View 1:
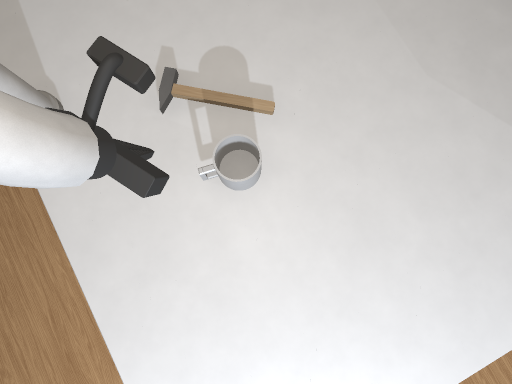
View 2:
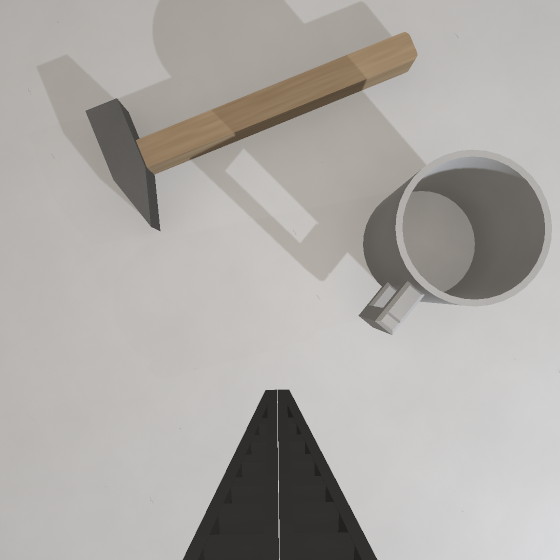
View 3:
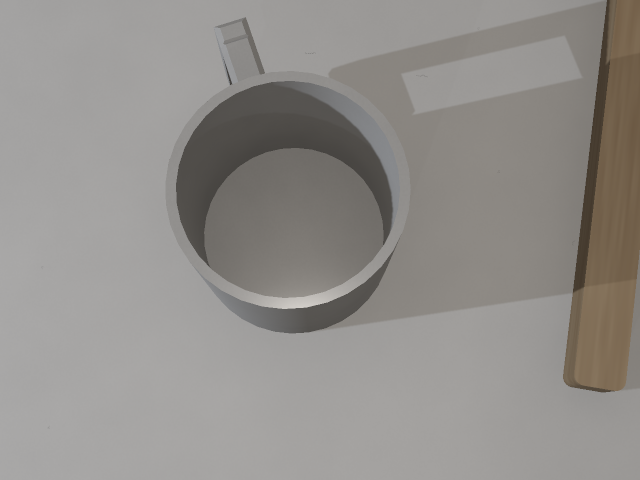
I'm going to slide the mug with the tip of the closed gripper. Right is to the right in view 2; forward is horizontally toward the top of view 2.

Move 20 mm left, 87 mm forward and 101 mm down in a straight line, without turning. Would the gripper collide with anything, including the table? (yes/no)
no
